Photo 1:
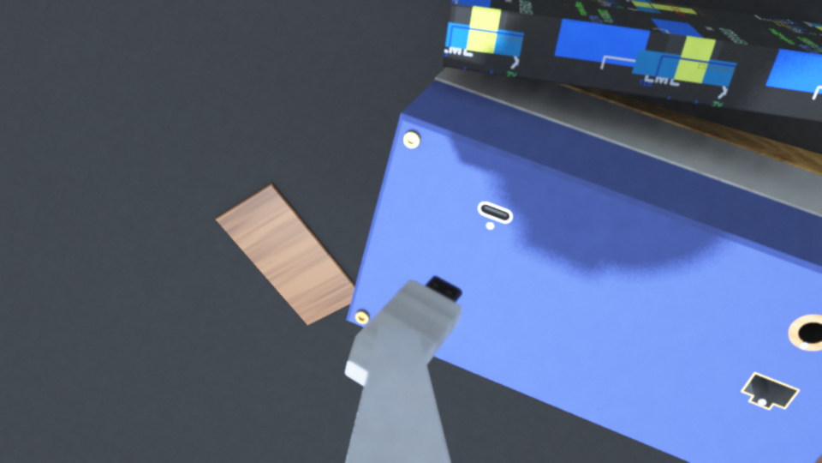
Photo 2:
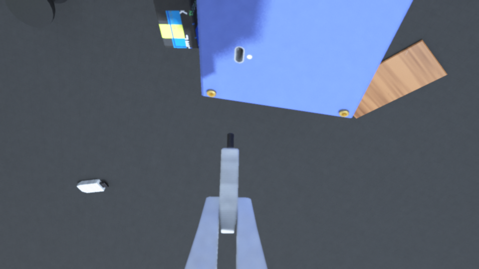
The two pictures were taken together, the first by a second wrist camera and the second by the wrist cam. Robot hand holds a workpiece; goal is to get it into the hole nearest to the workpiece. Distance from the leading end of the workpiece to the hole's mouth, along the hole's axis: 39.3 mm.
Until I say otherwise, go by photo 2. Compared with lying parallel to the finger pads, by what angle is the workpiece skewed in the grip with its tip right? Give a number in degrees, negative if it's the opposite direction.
0

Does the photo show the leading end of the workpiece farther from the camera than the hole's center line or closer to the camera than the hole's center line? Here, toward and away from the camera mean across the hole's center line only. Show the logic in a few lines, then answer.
Photo 2: tip at (230, 136), hole at (239, 54)
Photo 1: tip at (447, 285), hole at (495, 212)
Let g be the gap along the axis, d the offset away from photo 2's camera, and s the offset to the right in photo 2
s ≈ 3.0 mm
In photo 2 it looks 30.8 mm out along the axis: 0.73 g + 0.69 d - 0.01 s = 30.8
In photo 1 it looks -3.3 mm across the axis (right is positive): -1.0 d - 0.03 s = -3.3
Solving: g = 39.2 mm, d = 3.2 mm
So: farther

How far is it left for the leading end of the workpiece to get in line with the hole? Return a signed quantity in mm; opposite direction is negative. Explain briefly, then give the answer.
Tip at (230, 136), hole at (239, 54)
Gap along the axis ≈ 39.3 mm
Pushed straight in, it lands at (245, 61)
Its miss has a component of 6.9 px right
Scale that way ≈ 2.31 px/mm
Offset = 6.9 / 2.31 = 3.0 mm
So: 3.0

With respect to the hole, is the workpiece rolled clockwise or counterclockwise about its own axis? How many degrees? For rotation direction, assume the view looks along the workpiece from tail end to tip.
0°

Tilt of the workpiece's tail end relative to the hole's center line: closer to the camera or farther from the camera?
farther

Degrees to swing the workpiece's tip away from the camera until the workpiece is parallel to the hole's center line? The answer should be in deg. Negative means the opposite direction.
10
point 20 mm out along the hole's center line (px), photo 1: (481, 244)
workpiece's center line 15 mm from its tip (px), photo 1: (417, 321)
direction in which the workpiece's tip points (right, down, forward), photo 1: [0.49, -0.47, 0.73]
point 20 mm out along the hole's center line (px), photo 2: (231, 90)
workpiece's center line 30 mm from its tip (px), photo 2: (228, 215)
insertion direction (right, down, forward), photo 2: [0.15, -0.83, 0.53]
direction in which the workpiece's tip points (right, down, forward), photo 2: [0.02, -0.93, 0.36]
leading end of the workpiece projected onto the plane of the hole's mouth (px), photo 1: (480, 216)

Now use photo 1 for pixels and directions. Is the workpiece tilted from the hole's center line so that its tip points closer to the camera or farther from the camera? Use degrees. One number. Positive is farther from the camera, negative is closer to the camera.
-9

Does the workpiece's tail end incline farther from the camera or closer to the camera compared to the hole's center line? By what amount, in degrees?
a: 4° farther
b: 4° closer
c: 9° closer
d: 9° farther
d

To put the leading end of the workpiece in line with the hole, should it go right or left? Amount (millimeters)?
right, 3.3 mm

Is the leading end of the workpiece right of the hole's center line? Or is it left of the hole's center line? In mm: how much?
left, 3.3 mm
